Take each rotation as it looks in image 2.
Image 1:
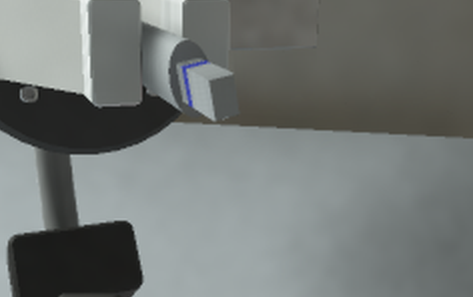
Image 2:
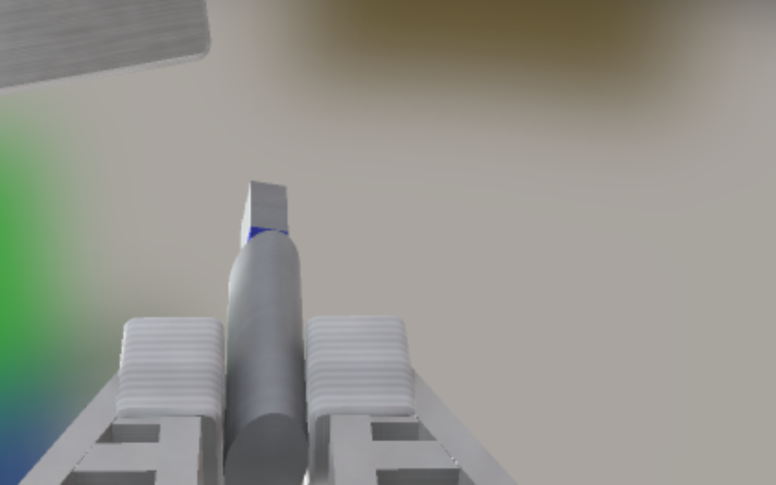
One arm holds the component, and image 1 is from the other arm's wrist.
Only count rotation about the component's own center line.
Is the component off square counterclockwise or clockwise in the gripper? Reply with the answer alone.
clockwise

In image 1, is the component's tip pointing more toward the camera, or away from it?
toward

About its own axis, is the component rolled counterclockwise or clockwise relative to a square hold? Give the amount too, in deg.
11° clockwise
